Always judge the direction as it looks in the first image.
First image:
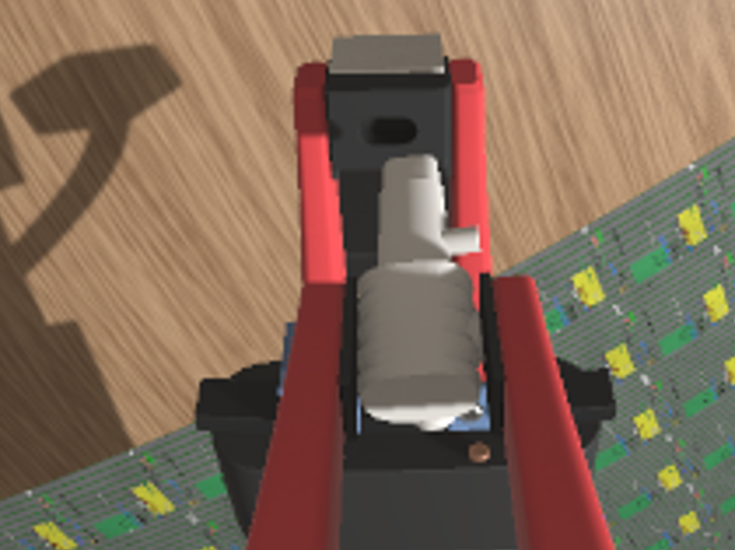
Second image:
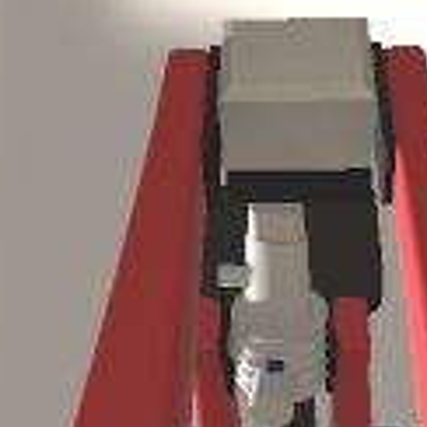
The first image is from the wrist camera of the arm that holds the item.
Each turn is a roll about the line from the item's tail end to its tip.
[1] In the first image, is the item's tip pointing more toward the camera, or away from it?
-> Away

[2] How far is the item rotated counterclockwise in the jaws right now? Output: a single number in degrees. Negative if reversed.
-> 7
